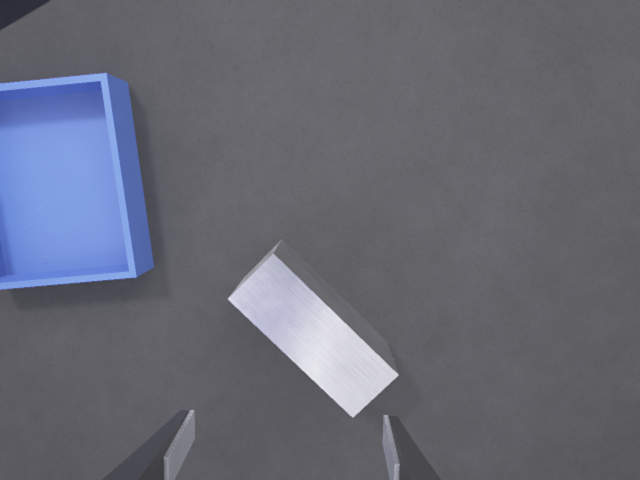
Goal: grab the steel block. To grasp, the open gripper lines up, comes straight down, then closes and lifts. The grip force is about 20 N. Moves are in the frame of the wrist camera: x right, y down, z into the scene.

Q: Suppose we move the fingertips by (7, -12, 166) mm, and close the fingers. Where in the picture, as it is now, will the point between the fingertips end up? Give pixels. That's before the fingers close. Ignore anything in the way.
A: (315, 311)

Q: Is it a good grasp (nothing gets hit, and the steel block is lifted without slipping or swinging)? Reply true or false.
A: false

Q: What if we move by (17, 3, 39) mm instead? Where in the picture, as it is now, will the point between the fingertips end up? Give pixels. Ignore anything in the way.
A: (339, 395)

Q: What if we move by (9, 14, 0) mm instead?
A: (317, 470)

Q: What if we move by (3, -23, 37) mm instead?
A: (301, 329)
